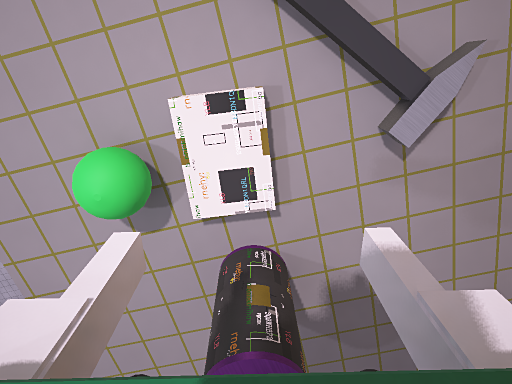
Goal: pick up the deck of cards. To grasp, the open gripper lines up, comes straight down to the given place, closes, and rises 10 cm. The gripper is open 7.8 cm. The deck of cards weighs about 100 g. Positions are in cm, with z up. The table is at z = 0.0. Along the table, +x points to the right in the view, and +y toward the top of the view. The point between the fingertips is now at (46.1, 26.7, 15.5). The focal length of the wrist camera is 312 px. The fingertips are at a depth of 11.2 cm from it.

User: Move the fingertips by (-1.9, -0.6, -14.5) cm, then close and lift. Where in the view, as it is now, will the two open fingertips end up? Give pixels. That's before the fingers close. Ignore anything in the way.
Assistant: (178, 157) and (276, 155)

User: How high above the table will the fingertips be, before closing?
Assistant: 1.0 cm

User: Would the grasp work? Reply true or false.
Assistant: true
